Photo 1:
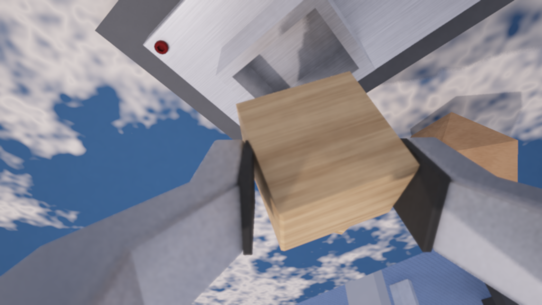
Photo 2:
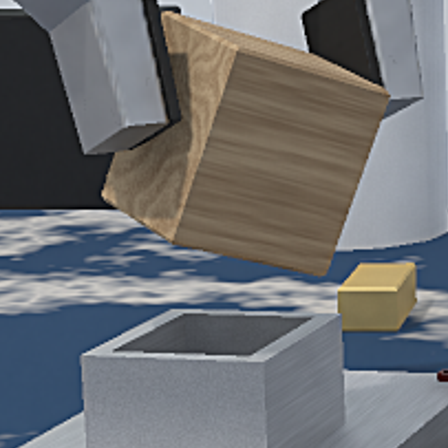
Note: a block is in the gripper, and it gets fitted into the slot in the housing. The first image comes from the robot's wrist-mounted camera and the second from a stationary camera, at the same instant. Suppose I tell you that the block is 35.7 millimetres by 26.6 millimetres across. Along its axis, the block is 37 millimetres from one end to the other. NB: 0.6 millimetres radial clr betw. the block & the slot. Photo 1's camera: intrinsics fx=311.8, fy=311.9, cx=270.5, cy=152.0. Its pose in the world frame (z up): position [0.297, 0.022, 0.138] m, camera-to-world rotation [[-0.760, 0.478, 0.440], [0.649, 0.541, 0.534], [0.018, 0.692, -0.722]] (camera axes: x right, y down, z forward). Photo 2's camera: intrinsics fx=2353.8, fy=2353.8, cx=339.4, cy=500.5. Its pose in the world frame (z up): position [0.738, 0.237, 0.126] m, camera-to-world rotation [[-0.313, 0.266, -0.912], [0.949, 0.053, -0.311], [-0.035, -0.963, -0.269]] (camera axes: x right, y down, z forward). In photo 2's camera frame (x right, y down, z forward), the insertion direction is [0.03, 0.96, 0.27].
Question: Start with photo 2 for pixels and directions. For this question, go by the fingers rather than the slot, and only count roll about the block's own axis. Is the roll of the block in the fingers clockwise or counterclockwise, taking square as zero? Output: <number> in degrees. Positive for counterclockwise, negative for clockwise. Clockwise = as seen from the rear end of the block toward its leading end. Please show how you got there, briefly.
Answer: Across its leading end, its midline runs from (138, 222) to (283, 255)
Square in the fingers, that would run from (136, 220) to (286, 256)
So it's rolled about 3° counterclockwise
So: 3
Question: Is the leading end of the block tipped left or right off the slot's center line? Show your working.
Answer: Leading end at (212, 239)
30 mm back along its center line: (265, 86)
If it were straight, that would be at (204, 76)
The difference has a component of 60.0 px right
At about 5.44 px/mm, that's 60.0 / 5.44 = 11.0 mm
Its rear end leans asin(11.0 / 30) = 22° that way, so its leading end points left
So: left
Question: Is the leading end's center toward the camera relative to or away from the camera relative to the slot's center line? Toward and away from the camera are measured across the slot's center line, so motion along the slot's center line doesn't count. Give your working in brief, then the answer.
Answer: Photo 2: leading end at (212, 239), slot at (215, 333)
Photo 1: leading end at (292, 115), slot at (295, 72)
Let g be the gap along the axis, d the offset away from photo 2's camera, and s the offset to the right in photo 2
s ≈ 0.4 mm
In photo 2 it looks 17.7 mm out along the axis: 0.98 g + 0.2 d = 17.7
In photo 1 it looks 13.2 mm out along the axis: 0.5 g - 0.68 d + 0.54 s = 13.2
Solving: g = 19.1 mm, d = -5.1 mm
So: toward
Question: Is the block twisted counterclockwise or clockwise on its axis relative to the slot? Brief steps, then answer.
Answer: Across its leading end, its midline runs from (138, 222) to (283, 255)
Matched to the slot, that would run from (180, 243) to (243, 235)
So it's rolled about 36° clockwise
So: clockwise
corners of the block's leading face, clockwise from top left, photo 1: (237, 103), (345, 72), (335, 124), (247, 152)
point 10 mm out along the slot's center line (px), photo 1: (297, 87)
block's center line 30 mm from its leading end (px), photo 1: (333, 192)
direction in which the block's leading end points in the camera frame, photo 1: [-0.33, -0.77, 0.54]
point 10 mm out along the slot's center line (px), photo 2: (212, 282)
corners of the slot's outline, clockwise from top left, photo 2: (110, 351), (184, 313), (314, 317), (249, 356)
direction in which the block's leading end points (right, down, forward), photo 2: [-0.34, 0.91, 0.25]
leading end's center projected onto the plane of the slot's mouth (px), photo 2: (217, 338)
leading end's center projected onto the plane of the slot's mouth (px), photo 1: (289, 84)
